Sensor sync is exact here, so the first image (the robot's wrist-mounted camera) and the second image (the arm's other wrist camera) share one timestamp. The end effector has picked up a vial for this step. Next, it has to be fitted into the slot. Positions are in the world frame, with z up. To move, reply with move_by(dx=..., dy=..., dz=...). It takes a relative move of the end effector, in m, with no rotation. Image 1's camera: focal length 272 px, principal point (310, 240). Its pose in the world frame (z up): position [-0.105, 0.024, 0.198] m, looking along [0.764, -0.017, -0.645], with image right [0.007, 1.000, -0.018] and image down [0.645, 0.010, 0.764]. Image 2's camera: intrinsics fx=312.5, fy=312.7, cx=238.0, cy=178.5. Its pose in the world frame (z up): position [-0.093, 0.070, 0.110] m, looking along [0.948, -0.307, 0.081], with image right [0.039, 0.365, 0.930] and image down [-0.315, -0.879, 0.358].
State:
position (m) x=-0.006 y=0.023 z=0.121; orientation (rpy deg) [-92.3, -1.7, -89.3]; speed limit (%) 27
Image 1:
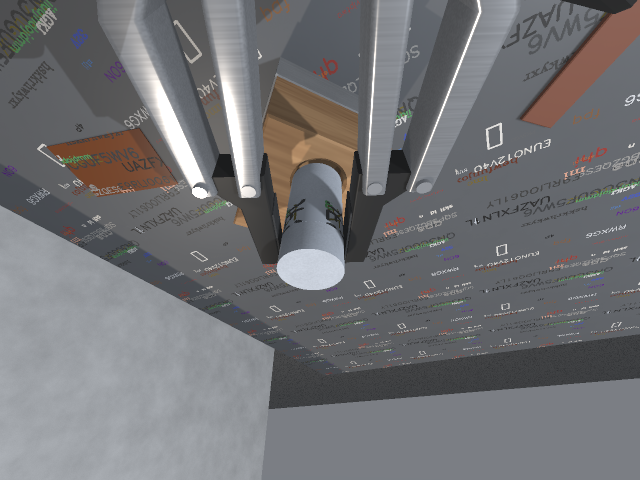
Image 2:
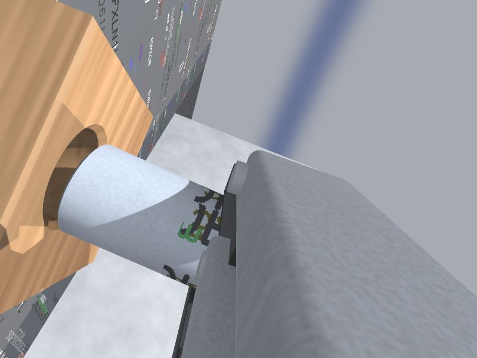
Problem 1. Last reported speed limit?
27%
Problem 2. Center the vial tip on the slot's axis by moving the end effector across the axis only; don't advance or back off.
move_by(dx=0.002, dy=0.001, dz=0.000)
